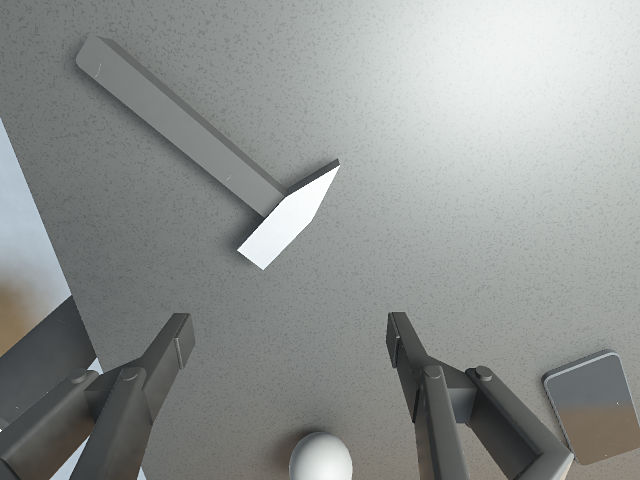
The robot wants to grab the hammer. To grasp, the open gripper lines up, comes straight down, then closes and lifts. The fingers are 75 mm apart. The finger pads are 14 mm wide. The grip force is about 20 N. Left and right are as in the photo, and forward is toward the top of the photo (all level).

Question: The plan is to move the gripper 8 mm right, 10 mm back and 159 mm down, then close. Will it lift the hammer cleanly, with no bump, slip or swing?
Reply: No
